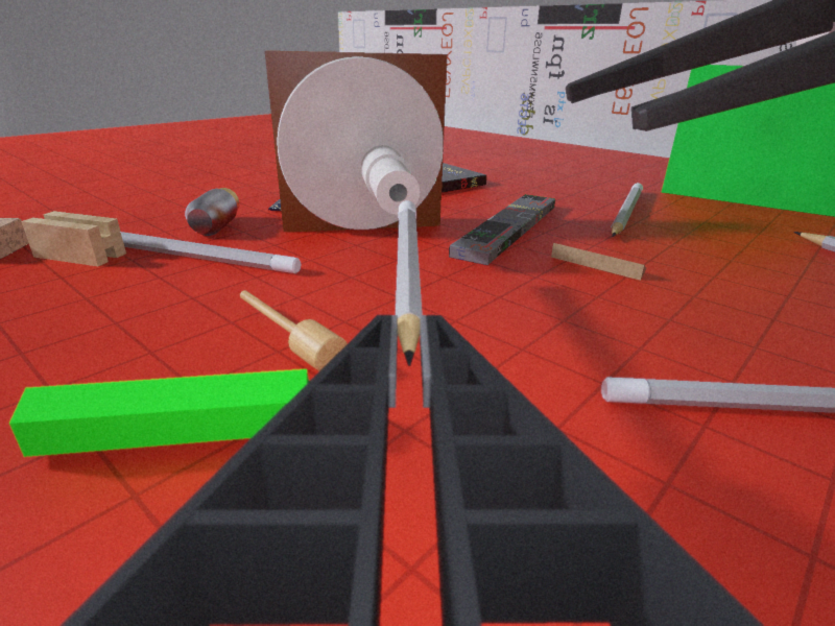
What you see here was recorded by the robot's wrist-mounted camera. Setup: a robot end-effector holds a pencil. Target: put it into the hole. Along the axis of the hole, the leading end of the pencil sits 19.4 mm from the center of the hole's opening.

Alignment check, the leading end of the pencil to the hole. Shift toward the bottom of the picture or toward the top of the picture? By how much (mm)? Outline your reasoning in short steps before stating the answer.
Leading end at [407, 208], hole at [398, 192]
Gap along the axis ≈ 19.4 mm
Pushed straight in, it lands at [400, 198]
Its miss has a component of 5.8 px toward the bottom of the picture
Scale that way ≈ 1.91 px/mm
Offset = 5.8 / 1.91 = 3.0 mm
So: 3.0 mm up
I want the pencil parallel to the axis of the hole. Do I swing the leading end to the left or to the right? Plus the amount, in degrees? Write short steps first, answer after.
Leading end at [407, 208]
50 mm back along its center line: [407, 240]
If it were straight, that would be at [428, 243]
The difference has a component of 20.8 px to the left
At about 2.43 px/mm, that's 20.8 / 2.43 = 8.6 mm
Its tail end leans asin(8.6 / 50) = 10° that way, so its leading end points to the right
So: 10° left
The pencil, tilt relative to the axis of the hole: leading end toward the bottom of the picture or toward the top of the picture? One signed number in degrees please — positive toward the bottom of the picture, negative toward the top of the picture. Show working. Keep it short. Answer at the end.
Leading end at [407, 208]
50 mm back along its center line: [407, 240]
If it were straight, that would be at [428, 243]
The difference has a component of 3.6 px toward the top of the picture
At about 2.36 px/mm, that's 3.6 / 2.36 = 1.5 mm
Its tail end leans asin(1.5 / 50) = 2° that way, so its leading end points toward the bottom of the picture
So: 2
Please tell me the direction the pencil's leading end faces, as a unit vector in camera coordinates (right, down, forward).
[-0.02, -0.45, 0.90]
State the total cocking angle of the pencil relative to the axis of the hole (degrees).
10
